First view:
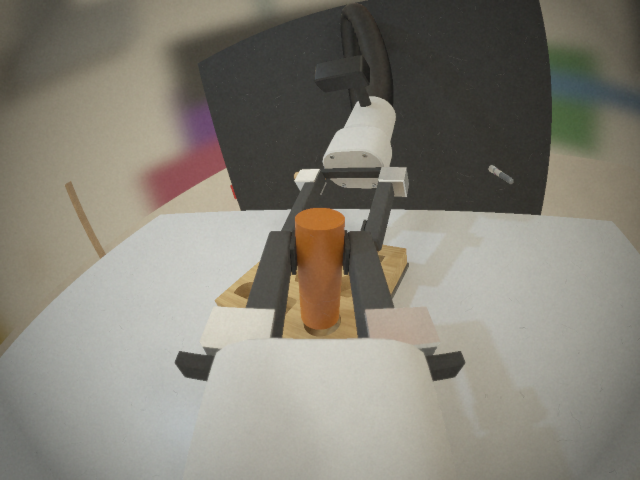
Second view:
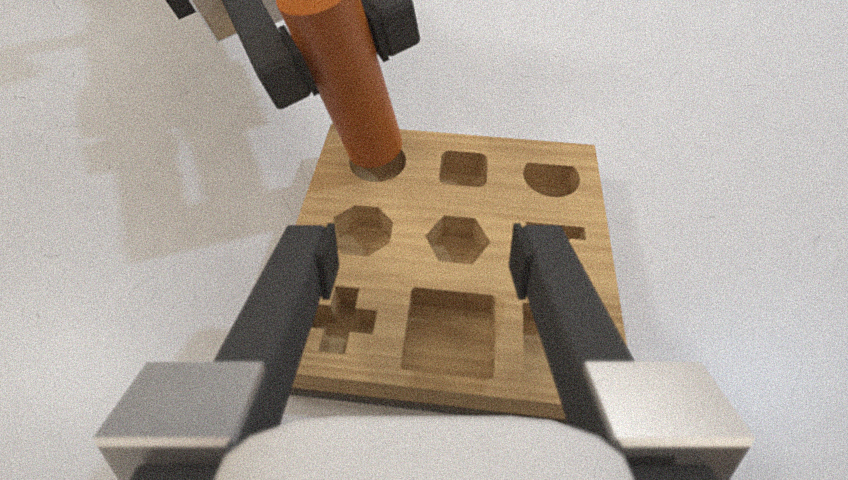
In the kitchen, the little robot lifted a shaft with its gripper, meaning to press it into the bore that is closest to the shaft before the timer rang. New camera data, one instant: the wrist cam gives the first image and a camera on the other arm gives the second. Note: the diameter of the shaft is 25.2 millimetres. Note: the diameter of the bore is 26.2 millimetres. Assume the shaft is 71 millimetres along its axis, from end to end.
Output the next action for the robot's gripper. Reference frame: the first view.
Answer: Tilt the shaft's top 11 deg left and 3 deg farther from the camera, pivoting on its bottom. Shift the shaft 1 mm farther from the camera. Then guide it straight in.
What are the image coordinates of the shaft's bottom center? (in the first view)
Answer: [320, 315]
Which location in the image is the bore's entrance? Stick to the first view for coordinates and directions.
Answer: [322, 321]
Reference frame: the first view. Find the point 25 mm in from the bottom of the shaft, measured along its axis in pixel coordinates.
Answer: [320, 287]
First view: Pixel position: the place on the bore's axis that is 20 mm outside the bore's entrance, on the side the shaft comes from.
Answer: [316, 301]
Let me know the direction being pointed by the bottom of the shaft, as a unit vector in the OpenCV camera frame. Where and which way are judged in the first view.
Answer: [0.00, 0.86, 0.52]
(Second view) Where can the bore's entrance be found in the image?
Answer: [377, 161]
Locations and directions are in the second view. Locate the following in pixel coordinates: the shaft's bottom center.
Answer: [374, 145]
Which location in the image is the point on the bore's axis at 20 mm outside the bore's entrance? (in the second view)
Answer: [373, 126]
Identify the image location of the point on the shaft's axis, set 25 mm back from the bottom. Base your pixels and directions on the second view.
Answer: [358, 102]
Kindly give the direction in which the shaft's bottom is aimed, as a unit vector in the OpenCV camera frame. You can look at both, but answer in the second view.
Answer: [0.17, 0.49, 0.85]
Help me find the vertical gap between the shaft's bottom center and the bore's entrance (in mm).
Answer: 8
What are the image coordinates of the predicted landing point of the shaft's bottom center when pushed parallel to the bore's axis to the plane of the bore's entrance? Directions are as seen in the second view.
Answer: [376, 159]
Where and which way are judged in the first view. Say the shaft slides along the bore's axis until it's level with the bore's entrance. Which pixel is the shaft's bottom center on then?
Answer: [322, 323]
